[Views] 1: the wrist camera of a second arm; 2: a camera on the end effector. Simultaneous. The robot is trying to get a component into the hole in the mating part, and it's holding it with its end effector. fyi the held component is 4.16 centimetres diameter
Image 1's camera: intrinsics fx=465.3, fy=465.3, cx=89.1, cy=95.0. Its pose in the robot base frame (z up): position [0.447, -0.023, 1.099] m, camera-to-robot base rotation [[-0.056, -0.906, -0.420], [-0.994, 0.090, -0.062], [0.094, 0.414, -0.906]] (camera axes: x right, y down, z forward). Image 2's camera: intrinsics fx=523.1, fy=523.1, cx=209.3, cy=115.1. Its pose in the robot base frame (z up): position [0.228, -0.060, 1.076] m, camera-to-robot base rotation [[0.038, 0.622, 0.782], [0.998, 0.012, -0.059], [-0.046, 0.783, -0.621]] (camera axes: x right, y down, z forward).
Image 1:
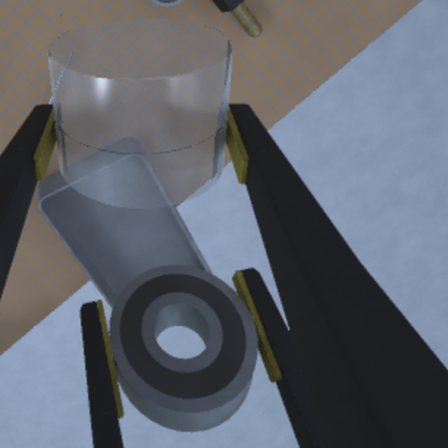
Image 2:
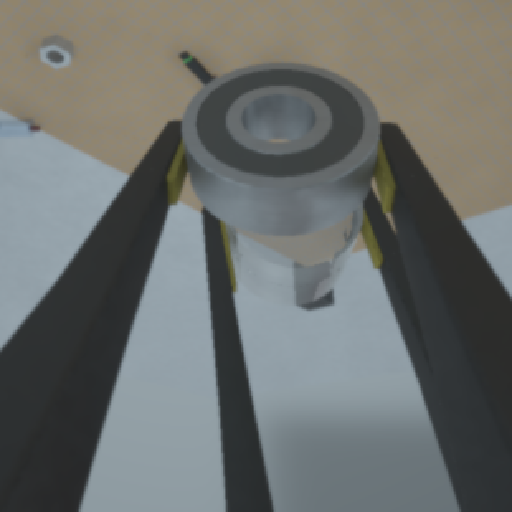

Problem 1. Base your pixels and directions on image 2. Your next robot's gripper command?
Tilt the component's back end 5° right and 11° closer to the camera, pivoting on its leading end. Move the component 5.2 mm right and 18.5 mm farther from the camera. Then guide it straight in.

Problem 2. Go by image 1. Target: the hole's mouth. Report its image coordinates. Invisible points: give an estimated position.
(139, 156)

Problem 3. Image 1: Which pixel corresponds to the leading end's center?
(181, 329)

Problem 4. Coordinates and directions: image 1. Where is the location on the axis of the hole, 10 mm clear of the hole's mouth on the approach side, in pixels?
(140, 186)

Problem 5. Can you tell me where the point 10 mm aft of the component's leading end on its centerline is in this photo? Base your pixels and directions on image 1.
(180, 346)

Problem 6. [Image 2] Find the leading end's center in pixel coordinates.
(278, 162)

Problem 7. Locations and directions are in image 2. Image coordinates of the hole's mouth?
(292, 201)

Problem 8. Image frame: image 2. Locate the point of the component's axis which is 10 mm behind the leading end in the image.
(278, 129)

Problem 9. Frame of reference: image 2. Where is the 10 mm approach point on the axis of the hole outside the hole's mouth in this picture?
(295, 185)

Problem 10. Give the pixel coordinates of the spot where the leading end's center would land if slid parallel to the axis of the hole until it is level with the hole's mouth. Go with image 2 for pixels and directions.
(268, 251)

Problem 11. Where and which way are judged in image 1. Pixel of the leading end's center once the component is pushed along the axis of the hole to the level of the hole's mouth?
(186, 191)
